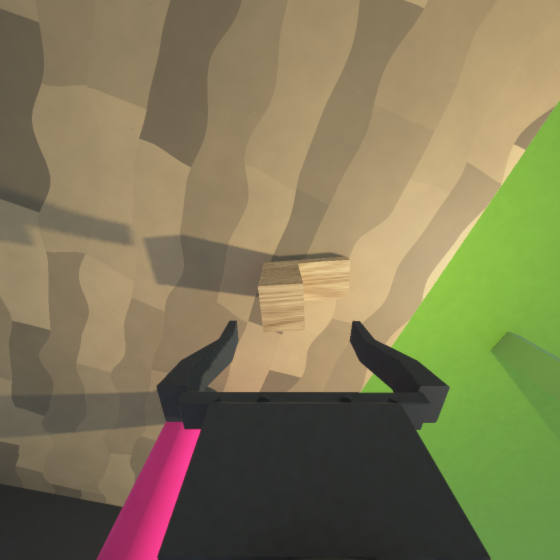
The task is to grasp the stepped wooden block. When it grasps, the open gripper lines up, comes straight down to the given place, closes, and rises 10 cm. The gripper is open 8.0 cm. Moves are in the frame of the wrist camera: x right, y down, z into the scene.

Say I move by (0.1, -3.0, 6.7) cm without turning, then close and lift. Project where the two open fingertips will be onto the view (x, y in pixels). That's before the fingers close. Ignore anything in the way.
(252, 286) and (330, 286)

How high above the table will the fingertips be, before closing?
4.4 cm

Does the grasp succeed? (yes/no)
yes

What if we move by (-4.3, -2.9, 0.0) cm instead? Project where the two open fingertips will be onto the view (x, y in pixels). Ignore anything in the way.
(177, 290) and (290, 290)

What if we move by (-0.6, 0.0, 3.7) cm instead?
(239, 321) and (330, 321)

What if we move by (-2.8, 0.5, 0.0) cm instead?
(197, 338) and (310, 338)

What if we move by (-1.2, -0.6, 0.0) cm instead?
(220, 323) and (333, 323)

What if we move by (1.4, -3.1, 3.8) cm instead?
(261, 285) and (352, 286)

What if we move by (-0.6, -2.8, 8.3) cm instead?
(247, 287) and (320, 287)

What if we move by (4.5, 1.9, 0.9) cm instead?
(300, 353) and (407, 353)

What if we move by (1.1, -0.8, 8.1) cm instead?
(262, 306) and (336, 306)
